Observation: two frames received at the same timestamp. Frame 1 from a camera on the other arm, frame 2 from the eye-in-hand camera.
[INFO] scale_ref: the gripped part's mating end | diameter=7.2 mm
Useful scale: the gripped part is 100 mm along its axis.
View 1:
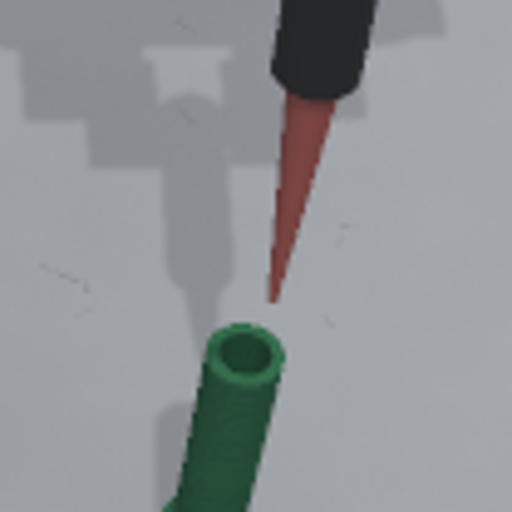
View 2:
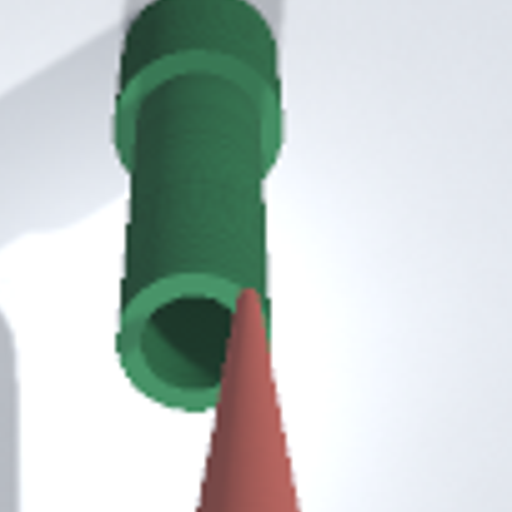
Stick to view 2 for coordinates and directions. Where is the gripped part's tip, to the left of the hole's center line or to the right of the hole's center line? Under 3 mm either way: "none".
right
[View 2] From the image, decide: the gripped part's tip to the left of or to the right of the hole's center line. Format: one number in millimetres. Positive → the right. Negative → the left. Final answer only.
3.8
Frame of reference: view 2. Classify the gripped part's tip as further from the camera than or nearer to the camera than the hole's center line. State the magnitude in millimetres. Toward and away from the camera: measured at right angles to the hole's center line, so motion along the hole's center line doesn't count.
nearer, 5.8 mm
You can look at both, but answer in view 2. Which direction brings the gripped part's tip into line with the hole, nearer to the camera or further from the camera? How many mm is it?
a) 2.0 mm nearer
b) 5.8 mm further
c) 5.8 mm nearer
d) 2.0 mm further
b
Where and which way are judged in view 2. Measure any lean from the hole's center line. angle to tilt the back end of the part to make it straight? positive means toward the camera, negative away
-2°
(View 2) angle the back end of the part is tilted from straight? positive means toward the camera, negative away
+2°
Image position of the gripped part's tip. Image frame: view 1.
(272, 299)
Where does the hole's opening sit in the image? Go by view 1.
(245, 353)
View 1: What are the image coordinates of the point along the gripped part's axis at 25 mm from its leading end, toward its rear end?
(297, 170)
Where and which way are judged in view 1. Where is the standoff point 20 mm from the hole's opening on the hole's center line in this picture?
(266, 259)
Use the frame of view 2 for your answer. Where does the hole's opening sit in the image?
(193, 343)
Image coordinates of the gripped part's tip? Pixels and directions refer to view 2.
(248, 297)
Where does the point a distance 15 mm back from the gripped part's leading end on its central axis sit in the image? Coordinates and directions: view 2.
(248, 391)
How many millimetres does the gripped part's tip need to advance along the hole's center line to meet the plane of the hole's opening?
4.7 mm
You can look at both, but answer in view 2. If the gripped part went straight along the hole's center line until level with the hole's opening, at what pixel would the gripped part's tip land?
(247, 269)
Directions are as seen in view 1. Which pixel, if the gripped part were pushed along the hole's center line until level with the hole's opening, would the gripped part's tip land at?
(267, 321)
